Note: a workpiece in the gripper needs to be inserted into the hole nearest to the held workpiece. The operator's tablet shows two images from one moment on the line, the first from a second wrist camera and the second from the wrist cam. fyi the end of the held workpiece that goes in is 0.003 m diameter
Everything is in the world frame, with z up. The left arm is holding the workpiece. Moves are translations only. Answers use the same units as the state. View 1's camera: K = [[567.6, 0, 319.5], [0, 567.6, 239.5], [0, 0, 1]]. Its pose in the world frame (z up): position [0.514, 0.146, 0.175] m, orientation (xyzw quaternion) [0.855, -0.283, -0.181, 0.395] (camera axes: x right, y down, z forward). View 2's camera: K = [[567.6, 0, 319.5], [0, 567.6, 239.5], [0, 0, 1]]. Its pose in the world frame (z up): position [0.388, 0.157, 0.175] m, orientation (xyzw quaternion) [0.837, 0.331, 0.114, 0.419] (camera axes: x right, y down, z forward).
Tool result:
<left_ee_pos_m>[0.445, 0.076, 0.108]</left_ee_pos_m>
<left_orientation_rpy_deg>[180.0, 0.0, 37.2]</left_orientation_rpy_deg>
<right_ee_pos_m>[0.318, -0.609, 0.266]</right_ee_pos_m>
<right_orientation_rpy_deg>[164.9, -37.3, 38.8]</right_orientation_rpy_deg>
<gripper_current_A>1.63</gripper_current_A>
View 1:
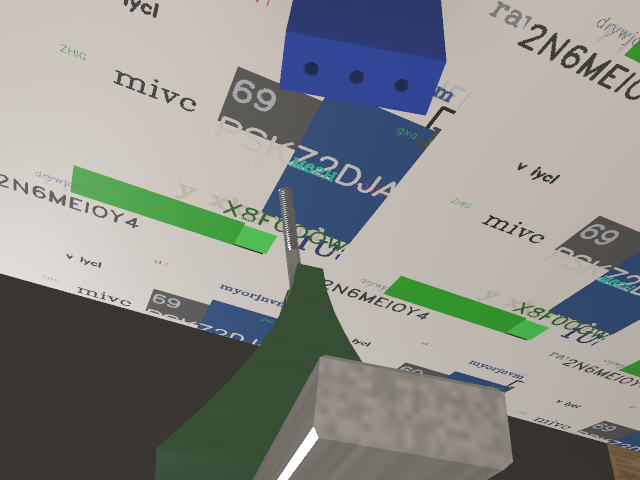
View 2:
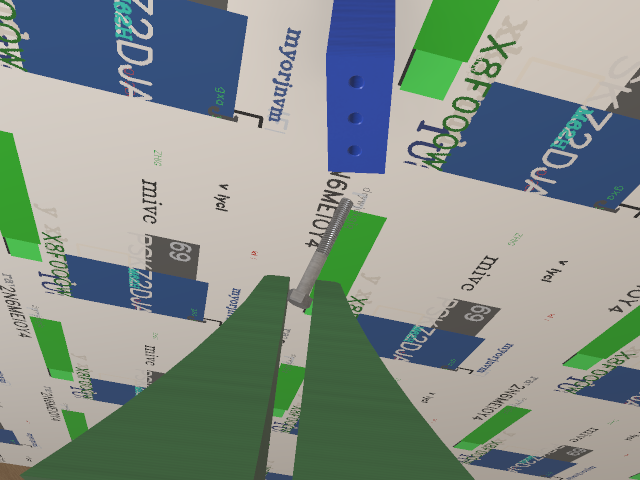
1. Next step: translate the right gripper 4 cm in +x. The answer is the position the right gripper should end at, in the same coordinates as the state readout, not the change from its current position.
[0.358, -0.609, 0.266]

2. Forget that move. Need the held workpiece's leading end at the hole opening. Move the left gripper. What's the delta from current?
[0.001, -0.001, -0.045]
